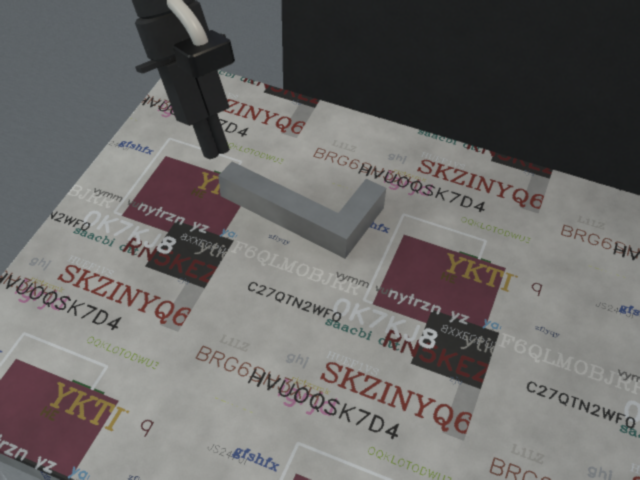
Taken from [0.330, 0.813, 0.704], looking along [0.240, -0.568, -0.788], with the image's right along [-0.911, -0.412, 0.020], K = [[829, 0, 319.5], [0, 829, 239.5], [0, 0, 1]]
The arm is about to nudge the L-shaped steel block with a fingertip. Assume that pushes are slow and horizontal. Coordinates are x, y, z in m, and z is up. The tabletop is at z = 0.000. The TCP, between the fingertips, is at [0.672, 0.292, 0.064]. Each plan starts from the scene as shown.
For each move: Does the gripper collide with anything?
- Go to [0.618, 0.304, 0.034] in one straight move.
Yes.
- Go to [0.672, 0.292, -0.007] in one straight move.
Yes.
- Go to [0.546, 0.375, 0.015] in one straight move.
No.
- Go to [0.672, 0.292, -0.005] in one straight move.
Yes.
